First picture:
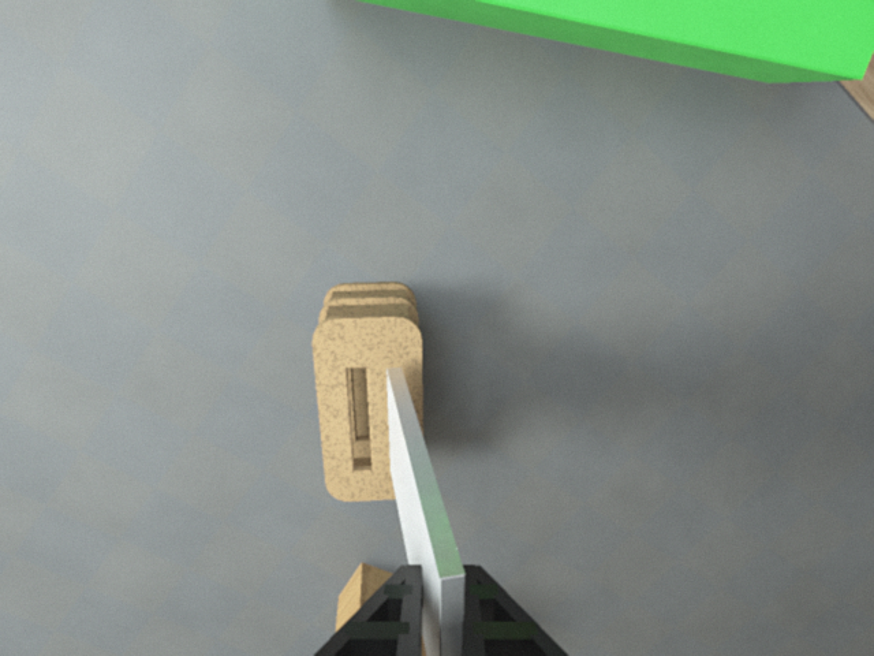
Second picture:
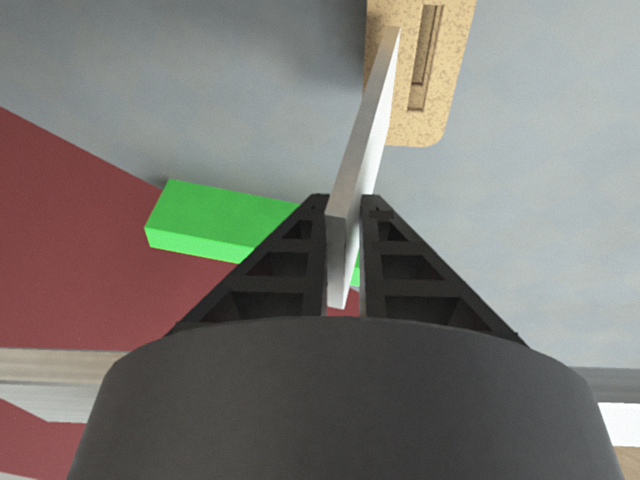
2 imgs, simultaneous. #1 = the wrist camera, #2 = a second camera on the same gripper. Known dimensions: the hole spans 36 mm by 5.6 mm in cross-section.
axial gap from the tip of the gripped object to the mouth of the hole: 5.2 mm
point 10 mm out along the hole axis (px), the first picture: x=358, y=440
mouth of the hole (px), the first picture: x=360, y=422
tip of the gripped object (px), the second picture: x=387, y=80
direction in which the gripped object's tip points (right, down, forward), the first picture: [-0.20, -0.38, 0.91]
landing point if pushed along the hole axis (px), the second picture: x=388, y=71
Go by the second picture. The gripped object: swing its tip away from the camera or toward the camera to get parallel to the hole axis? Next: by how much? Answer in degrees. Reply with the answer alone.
toward, 1 deg
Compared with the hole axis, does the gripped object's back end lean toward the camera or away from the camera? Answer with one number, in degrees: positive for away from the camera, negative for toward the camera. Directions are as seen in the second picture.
-1
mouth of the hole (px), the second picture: x=422, y=64
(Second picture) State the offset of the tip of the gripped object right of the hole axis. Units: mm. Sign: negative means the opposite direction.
-11.1
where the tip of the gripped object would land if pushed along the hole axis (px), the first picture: x=395, y=411
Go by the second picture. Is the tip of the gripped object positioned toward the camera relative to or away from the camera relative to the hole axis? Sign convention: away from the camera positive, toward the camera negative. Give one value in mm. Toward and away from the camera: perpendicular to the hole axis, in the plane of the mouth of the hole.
1.9
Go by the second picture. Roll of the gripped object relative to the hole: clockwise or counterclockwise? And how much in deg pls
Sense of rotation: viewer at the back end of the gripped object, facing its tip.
0 deg
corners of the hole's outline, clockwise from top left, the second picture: x=423, y=5, x=442, y=5, x=422, y=112, x=406, y=111
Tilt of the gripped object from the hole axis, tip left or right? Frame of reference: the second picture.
right
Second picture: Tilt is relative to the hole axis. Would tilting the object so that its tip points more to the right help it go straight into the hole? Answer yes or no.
no
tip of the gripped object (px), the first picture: x=395, y=420
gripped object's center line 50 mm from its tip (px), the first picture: x=425, y=542
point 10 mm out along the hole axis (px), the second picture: x=423, y=81
